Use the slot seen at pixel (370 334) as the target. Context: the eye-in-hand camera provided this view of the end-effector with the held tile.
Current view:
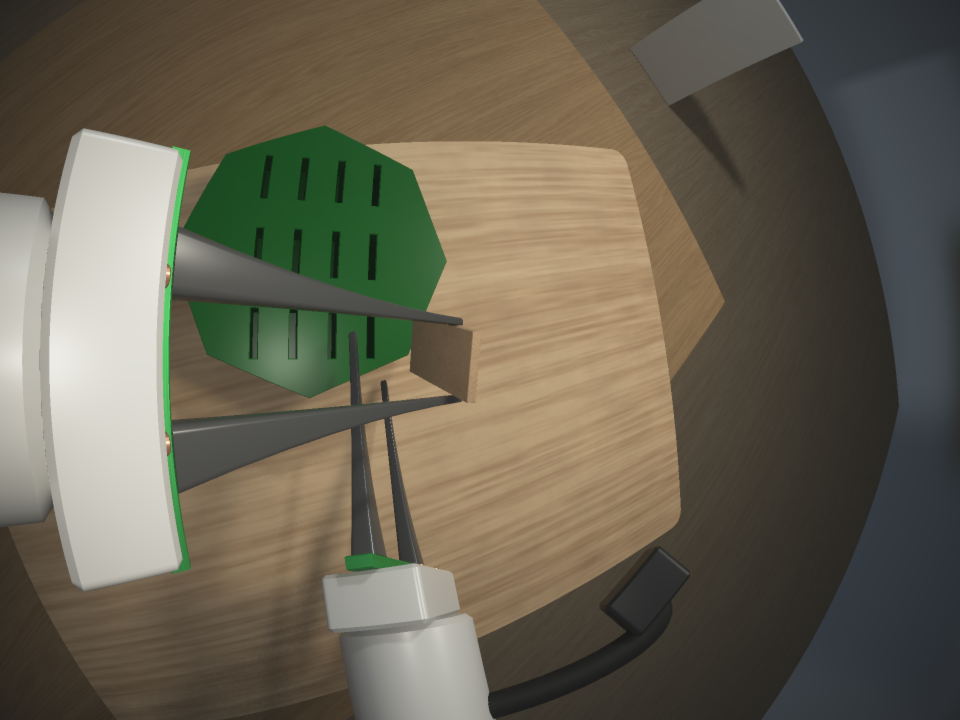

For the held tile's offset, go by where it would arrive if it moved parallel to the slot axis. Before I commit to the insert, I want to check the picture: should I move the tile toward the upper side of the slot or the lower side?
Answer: Move it toward the upper side in the picture.
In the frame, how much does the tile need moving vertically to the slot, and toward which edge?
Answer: 7 mm, toward the top edge
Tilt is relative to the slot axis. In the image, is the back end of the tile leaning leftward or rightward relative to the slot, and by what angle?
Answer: Rightward, 5°
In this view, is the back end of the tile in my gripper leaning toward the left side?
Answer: No
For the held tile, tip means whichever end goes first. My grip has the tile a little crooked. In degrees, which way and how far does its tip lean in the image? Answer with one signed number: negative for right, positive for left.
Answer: 5°
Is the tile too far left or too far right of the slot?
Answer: right
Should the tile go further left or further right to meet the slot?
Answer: left
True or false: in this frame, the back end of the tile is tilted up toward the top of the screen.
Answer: False
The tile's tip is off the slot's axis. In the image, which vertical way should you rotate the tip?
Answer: Down
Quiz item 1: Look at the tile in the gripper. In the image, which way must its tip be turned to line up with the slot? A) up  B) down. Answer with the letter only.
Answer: B
